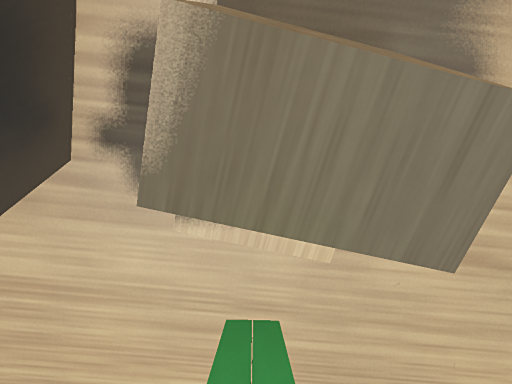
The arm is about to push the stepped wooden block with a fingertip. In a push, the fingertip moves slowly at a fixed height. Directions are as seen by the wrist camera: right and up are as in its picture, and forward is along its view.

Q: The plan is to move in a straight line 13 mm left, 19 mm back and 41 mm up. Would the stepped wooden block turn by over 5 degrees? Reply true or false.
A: true
